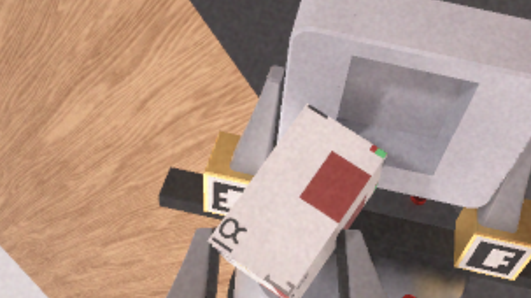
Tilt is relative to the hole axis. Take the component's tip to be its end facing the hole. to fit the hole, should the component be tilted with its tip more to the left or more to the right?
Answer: left
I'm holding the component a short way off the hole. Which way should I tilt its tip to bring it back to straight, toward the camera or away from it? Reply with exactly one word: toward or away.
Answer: away
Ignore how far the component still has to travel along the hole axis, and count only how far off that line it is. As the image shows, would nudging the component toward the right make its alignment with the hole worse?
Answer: No
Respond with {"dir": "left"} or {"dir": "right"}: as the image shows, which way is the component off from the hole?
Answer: {"dir": "left"}
